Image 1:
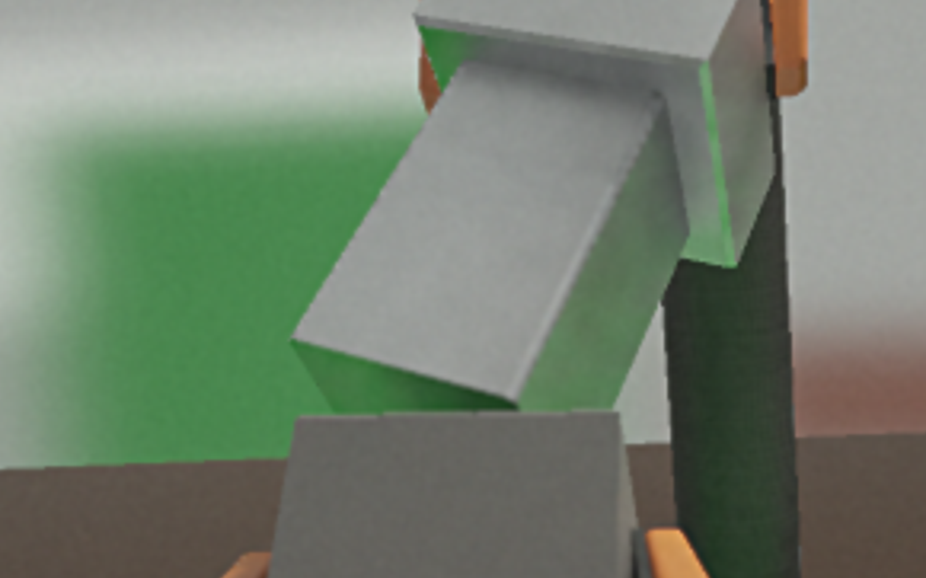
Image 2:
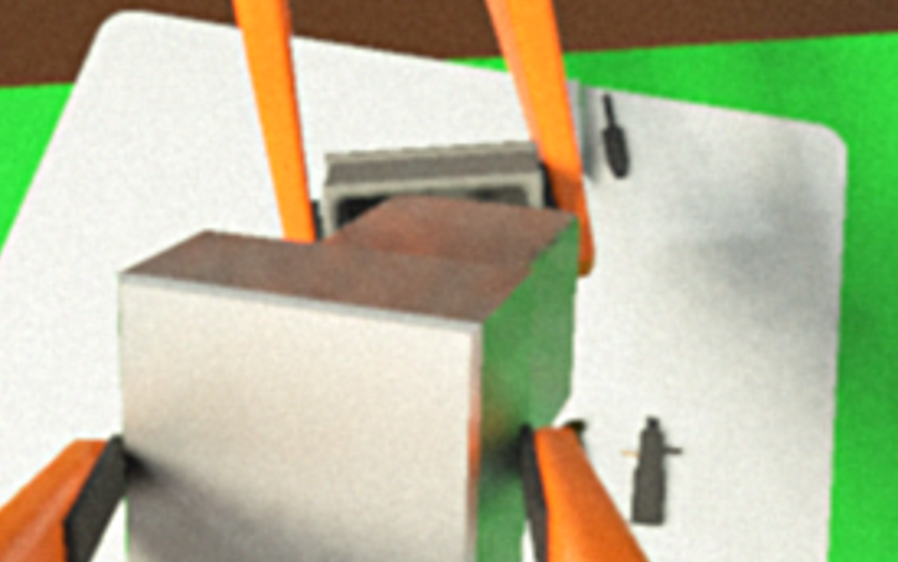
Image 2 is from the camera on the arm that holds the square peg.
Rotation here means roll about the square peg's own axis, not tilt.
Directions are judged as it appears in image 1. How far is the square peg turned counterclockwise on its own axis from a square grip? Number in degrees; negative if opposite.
3
